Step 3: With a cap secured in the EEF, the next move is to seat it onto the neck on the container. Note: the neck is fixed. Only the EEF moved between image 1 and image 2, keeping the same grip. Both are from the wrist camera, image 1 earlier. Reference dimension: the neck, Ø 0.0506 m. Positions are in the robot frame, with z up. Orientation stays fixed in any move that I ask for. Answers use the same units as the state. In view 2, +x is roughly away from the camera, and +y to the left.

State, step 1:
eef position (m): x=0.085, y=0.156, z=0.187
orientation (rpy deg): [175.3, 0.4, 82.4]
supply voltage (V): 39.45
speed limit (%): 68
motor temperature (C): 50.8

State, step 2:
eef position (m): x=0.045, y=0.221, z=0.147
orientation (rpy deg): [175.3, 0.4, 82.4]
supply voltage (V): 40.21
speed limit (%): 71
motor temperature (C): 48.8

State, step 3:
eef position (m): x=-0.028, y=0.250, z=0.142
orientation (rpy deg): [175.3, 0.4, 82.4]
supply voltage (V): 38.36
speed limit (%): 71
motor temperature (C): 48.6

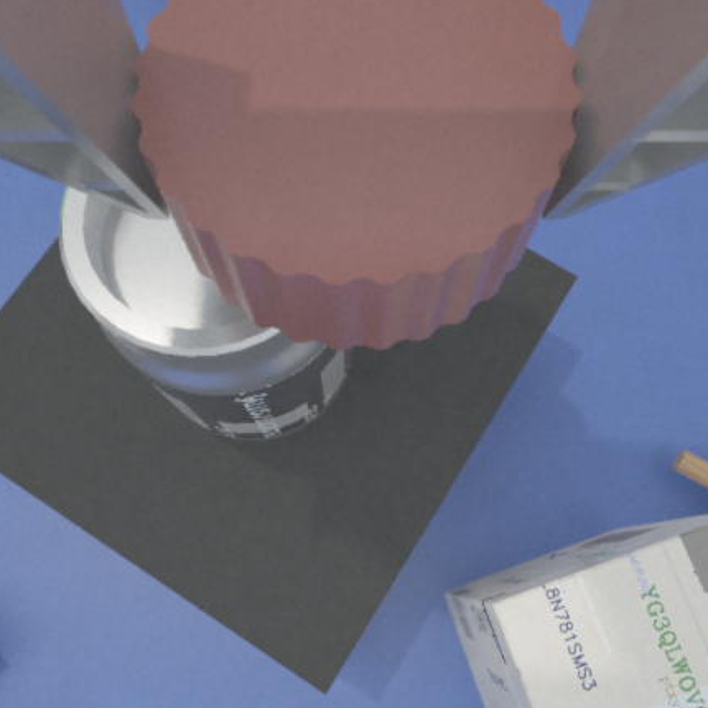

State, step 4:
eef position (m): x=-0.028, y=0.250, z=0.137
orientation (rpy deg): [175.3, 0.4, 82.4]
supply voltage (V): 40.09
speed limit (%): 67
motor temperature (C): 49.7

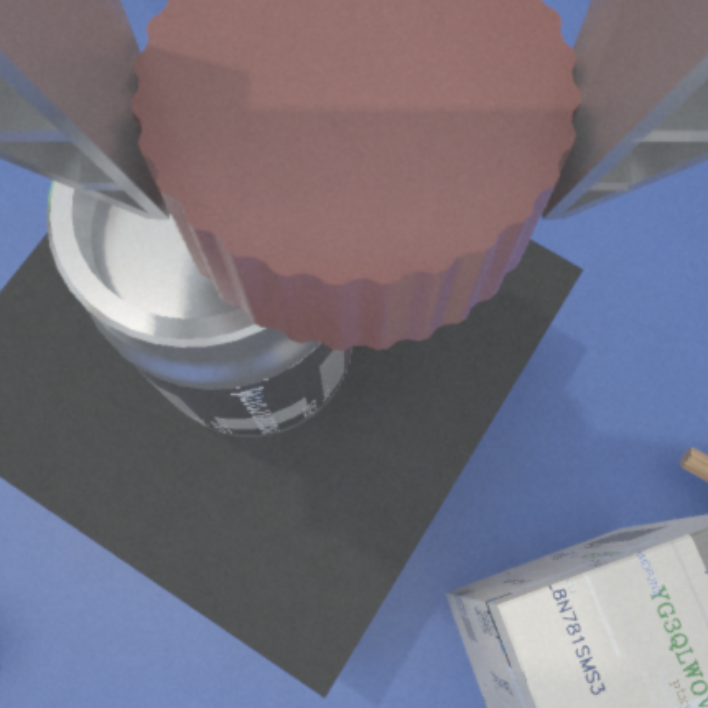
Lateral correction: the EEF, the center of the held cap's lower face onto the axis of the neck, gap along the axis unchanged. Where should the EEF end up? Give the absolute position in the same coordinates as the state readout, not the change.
x=-0.024, y=0.277, z=0.137
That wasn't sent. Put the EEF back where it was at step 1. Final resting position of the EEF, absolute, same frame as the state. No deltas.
x=0.085, y=0.156, z=0.187
